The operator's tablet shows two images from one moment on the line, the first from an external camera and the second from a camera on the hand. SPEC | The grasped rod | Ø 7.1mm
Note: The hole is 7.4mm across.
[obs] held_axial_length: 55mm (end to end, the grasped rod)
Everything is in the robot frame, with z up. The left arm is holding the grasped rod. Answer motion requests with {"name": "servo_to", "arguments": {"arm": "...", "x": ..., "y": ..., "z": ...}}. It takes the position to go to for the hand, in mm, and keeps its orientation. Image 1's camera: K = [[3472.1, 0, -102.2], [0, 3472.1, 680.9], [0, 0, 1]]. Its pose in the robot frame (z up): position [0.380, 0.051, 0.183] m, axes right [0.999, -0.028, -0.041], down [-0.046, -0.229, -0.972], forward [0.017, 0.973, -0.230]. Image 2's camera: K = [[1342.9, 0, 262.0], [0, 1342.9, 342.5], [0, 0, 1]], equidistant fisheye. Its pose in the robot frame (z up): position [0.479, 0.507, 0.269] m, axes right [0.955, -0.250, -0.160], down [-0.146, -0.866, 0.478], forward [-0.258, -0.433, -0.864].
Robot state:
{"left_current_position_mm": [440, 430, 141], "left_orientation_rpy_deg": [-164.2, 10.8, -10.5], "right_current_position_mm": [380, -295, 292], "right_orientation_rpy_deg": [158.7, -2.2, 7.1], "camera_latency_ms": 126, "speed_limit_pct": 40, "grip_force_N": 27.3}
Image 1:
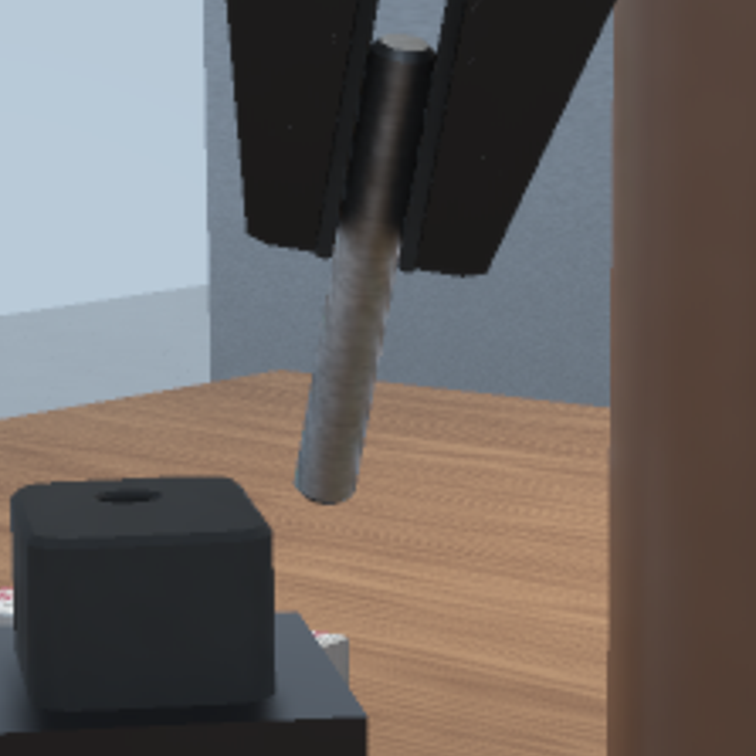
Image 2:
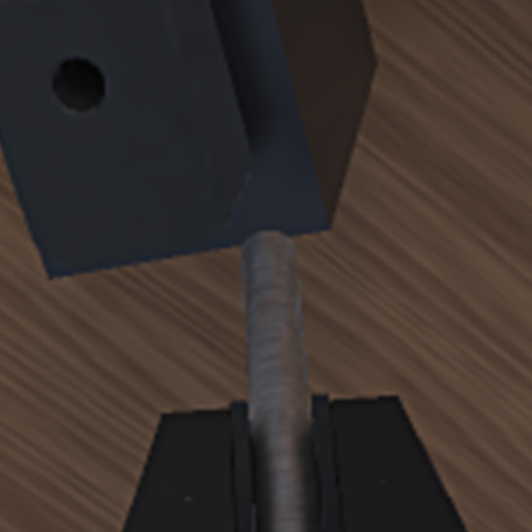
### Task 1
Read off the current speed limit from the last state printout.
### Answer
40%
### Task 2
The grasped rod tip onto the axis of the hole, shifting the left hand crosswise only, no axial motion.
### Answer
{"name": "servo_to", "arguments": {"arm": "left", "x": 420, "y": 456, "z": 141}}
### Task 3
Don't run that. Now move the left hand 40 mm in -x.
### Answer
{"name": "servo_to", "arguments": {"arm": "left", "x": 400, "y": 430, "z": 141}}
